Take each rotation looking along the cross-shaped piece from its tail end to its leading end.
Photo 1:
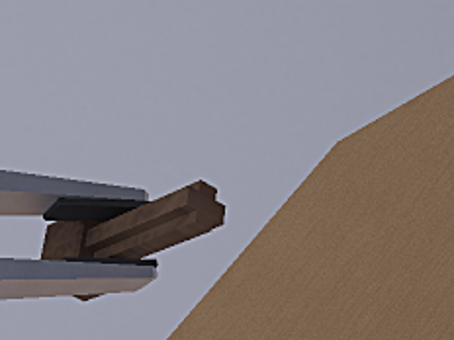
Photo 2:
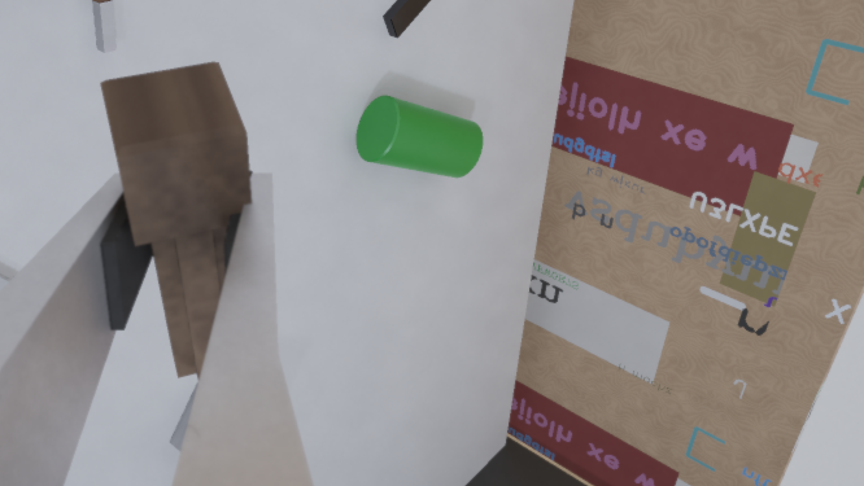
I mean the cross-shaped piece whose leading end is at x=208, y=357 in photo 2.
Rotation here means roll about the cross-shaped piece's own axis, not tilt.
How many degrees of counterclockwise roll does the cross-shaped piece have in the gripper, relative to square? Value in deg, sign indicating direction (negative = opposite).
17
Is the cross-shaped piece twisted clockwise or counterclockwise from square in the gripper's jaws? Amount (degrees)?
Counterclockwise, 17°
